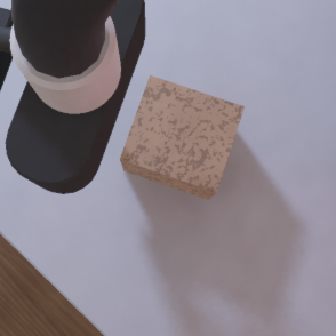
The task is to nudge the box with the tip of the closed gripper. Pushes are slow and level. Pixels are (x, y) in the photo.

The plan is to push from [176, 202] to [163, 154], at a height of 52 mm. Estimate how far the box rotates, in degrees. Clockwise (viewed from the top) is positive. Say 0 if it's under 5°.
11
